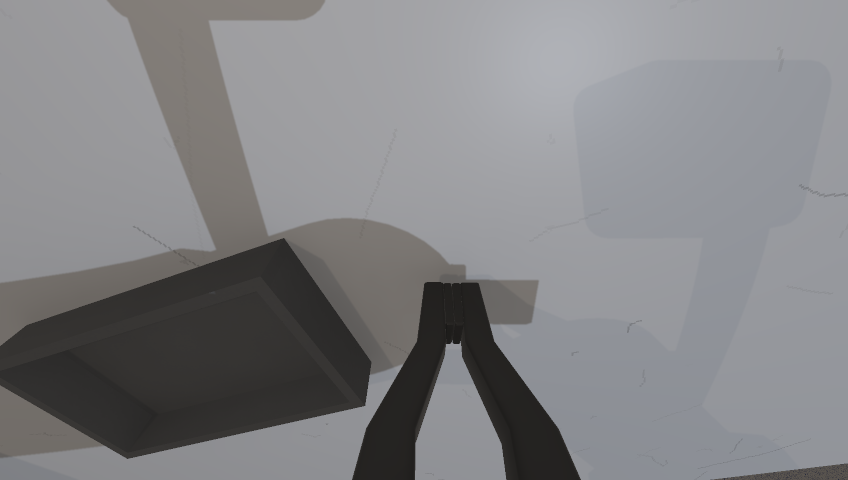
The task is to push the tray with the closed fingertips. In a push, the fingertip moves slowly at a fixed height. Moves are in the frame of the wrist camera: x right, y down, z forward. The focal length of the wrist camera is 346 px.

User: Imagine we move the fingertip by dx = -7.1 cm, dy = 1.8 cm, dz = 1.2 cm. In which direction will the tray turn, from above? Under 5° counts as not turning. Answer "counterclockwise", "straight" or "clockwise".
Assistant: straight

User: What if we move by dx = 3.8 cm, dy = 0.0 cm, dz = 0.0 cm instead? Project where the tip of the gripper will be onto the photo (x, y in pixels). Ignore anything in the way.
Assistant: (571, 293)

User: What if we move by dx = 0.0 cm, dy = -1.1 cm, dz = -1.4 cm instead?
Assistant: (454, 261)

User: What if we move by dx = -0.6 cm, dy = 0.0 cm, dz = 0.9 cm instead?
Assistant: (431, 289)
